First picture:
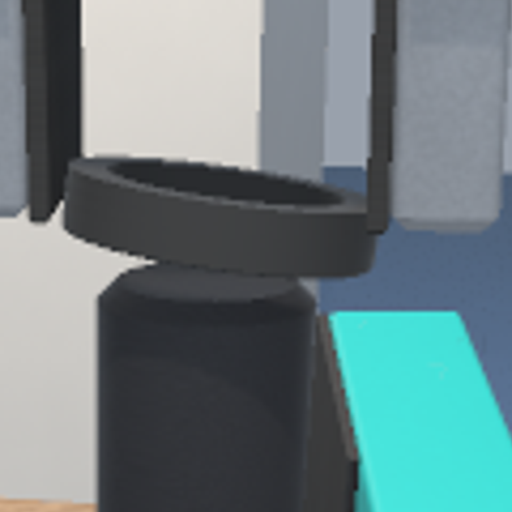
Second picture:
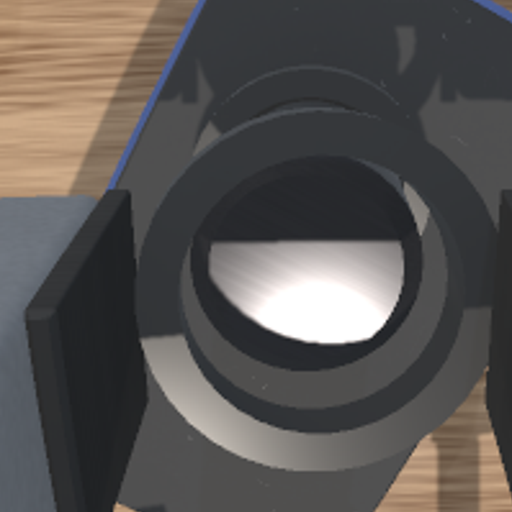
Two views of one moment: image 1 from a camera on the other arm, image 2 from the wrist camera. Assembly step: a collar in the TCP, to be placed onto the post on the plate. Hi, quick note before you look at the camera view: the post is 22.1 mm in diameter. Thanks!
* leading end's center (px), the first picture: [216, 246]
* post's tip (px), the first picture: [206, 280]
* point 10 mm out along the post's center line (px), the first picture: [208, 180]
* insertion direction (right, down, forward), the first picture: [0.00, 0.95, 0.32]
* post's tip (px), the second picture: [306, 270]
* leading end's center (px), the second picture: [316, 282]
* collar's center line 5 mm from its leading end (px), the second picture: [322, 295]
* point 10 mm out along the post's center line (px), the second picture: [304, 305]
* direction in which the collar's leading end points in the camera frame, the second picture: [-0.12, -0.29, 0.95]
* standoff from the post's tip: 3.5 mm
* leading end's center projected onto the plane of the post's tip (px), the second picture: [316, 271]
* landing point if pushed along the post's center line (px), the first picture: [215, 280]

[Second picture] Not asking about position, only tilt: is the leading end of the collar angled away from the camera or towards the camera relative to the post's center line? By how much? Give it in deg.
away, 5°

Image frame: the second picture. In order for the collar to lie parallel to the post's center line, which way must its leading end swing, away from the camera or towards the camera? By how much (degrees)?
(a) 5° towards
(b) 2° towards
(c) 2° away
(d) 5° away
a

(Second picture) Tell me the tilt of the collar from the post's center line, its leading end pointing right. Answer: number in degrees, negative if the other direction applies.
-6

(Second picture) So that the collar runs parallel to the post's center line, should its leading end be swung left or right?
right

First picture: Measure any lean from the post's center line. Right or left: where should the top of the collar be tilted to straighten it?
left

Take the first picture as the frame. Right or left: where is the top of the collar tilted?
right

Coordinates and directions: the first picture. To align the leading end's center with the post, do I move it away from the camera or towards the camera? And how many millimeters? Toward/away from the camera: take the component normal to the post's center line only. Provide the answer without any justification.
away, 0.2 mm

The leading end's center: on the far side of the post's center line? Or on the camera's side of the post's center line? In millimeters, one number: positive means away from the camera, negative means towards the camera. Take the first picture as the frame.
-0.2
